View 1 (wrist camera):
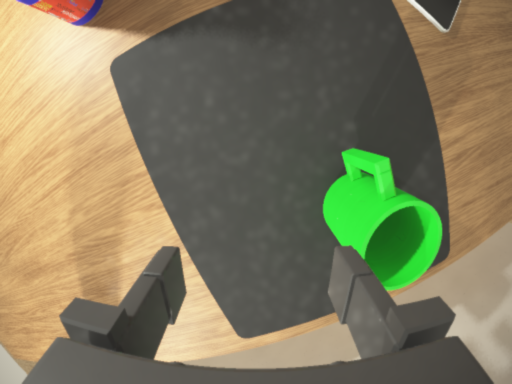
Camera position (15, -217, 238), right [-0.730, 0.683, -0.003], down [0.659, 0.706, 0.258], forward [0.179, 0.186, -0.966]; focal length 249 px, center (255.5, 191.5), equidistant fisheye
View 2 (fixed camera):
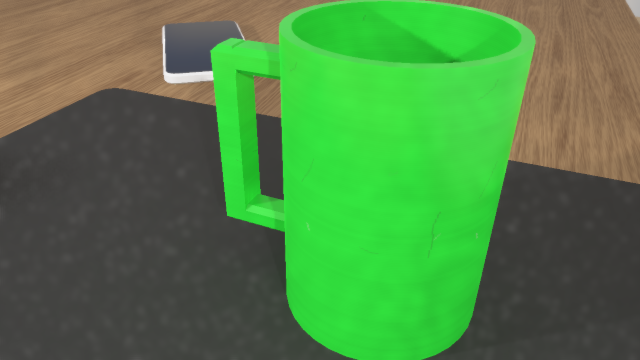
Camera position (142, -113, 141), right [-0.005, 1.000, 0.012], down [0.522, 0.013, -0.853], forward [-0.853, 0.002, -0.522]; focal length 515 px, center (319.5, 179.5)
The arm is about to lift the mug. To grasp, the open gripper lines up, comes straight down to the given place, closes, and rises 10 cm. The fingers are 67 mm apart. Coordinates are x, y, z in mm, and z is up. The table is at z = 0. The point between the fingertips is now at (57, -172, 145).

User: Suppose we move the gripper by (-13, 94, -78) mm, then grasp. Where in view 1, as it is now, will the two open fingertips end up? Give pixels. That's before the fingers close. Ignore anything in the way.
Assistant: (305, 280) and (376, 274)

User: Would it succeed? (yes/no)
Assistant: no

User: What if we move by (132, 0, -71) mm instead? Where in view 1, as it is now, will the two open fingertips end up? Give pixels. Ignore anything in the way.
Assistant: (121, 301) and (185, 309)

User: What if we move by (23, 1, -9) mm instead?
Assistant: (163, 285) and (292, 289)

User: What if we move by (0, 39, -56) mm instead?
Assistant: (247, 263) and (341, 260)

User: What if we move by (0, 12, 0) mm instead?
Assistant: (202, 287) and (344, 284)

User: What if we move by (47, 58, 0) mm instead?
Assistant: (211, 367) and (320, 365)

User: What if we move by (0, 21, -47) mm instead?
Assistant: (227, 252) and (330, 250)

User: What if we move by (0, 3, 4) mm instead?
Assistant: (186, 280) and (337, 279)

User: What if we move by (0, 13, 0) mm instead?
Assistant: (205, 289) and (346, 286)
